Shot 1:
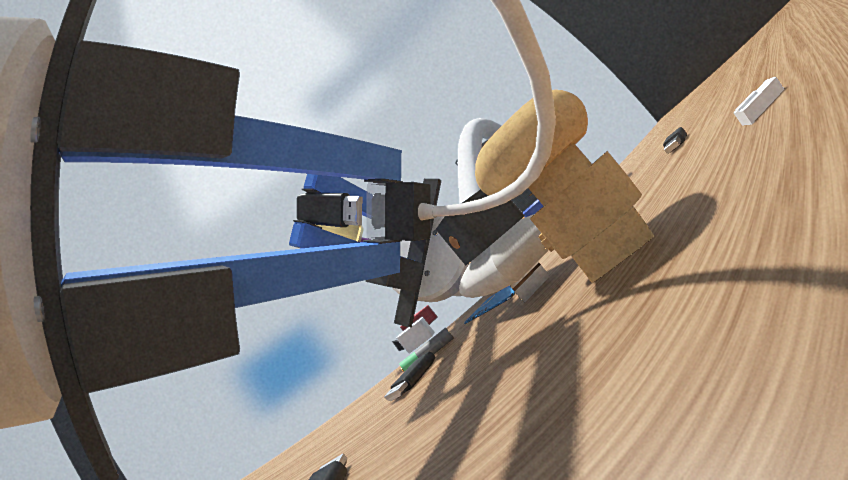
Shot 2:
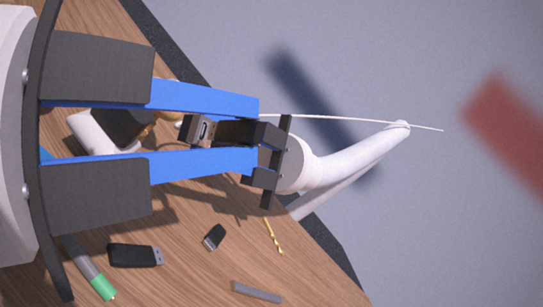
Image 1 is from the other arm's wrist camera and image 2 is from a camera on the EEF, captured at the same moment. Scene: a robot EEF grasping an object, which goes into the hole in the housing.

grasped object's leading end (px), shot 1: [359, 211]
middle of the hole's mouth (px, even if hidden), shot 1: [376, 211]
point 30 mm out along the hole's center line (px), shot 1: [329, 210]
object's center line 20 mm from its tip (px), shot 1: [330, 209]
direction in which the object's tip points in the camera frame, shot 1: [0.86, 0.10, -0.51]
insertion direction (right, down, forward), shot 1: [0.87, 0.05, -0.49]
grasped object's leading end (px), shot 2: [211, 131]
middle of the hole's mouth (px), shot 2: [203, 131]
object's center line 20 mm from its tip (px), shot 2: [229, 131]
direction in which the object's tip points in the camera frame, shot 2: [-0.83, -0.09, 0.54]
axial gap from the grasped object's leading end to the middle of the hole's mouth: 11.9 mm
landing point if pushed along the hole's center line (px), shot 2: [201, 130]
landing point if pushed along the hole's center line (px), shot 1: [379, 211]
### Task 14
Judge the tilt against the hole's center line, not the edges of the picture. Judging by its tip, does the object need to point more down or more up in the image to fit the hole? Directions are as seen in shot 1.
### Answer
up
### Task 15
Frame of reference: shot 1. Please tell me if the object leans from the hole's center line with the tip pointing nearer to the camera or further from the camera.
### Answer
nearer
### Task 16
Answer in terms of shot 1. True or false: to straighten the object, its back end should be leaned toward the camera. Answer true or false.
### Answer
true
